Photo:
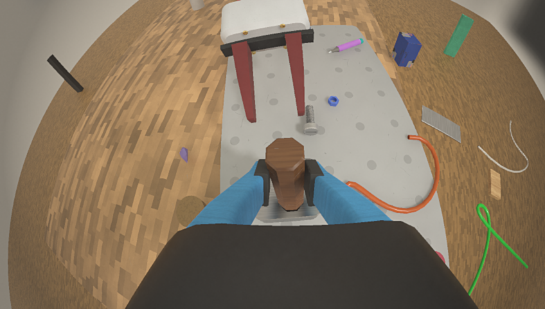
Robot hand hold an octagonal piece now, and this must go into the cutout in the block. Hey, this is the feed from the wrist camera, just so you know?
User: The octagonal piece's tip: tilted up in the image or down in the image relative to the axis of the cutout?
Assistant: down
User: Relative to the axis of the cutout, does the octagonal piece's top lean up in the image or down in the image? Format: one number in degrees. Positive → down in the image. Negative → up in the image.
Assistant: -8
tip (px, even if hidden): [291, 198]
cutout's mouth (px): [291, 199]
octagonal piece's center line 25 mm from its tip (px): [289, 187]
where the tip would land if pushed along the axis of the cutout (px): [291, 199]
